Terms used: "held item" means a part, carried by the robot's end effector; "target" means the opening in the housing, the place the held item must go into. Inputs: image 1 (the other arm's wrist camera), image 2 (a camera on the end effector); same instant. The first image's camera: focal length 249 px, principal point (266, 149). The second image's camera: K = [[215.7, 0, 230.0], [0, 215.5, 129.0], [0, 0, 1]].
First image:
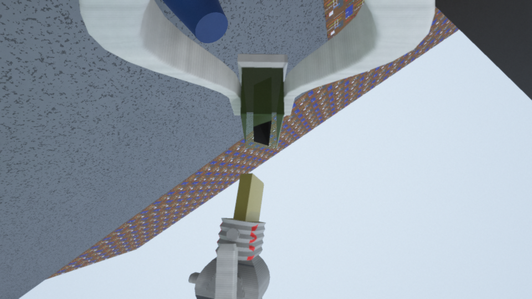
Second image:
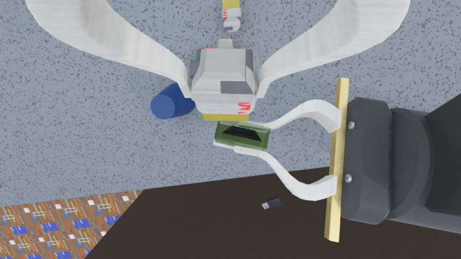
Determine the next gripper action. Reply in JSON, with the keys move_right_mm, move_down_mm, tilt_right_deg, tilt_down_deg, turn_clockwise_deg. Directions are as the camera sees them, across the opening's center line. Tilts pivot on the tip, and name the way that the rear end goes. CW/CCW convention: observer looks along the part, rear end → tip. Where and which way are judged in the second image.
{"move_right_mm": 10.6, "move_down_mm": 6.3, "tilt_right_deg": 2, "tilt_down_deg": 8, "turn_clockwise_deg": 11}
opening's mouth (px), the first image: (261, 134)
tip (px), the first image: (252, 177)
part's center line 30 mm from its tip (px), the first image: (240, 253)
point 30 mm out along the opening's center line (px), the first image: (261, 212)
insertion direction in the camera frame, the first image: [0.00, -0.95, 0.31]
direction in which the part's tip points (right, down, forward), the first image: [0.13, -0.96, 0.26]
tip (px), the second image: (226, 116)
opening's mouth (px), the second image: (242, 132)
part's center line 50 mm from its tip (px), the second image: (222, 60)
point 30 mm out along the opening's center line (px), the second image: (246, 119)
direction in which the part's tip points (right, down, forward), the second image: [0.01, 0.37, 0.93]
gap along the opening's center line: 15 mm
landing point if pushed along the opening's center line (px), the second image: (226, 123)
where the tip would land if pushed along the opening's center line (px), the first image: (252, 144)
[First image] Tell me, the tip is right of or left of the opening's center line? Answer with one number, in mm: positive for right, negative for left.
-4
